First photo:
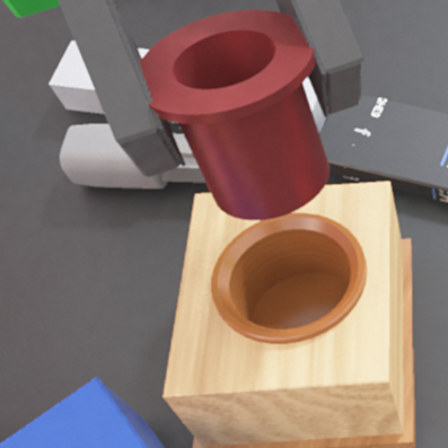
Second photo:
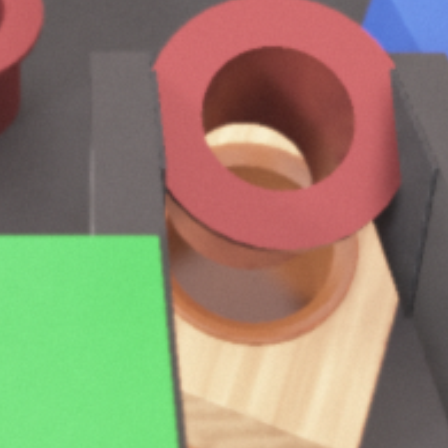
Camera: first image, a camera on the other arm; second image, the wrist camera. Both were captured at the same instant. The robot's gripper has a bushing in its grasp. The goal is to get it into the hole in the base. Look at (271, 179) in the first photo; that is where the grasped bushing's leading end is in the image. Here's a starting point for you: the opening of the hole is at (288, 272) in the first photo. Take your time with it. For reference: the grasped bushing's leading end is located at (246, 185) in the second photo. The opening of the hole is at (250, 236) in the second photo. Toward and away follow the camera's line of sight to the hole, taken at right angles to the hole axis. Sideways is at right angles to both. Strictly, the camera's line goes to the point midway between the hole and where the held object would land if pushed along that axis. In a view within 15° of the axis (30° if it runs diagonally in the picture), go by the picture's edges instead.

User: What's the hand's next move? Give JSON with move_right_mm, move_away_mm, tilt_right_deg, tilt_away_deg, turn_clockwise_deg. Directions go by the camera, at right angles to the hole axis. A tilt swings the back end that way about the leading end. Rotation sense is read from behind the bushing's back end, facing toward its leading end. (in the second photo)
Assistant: {"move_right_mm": 2.5, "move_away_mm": 4.9, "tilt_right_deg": -3, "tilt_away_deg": 9, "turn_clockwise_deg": 0}

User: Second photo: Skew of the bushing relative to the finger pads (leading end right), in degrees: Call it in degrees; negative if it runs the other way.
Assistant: 0

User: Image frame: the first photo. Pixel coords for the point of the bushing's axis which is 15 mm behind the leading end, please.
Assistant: (248, 120)

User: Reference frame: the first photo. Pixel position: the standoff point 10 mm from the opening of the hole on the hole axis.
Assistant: (277, 246)

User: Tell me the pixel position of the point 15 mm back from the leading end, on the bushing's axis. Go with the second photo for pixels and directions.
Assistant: (262, 152)

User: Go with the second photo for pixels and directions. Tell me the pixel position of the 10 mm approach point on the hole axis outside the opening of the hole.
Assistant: (257, 209)

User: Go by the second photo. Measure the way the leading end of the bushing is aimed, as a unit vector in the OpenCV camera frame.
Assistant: [-0.01, 0.39, 0.92]

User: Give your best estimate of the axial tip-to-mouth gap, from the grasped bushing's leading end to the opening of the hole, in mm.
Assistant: 25.9

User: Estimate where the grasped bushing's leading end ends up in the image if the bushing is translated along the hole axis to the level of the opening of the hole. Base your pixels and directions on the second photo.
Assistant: (227, 257)

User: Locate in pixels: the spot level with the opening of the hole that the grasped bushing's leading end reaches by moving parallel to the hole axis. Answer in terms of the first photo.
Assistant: (299, 254)
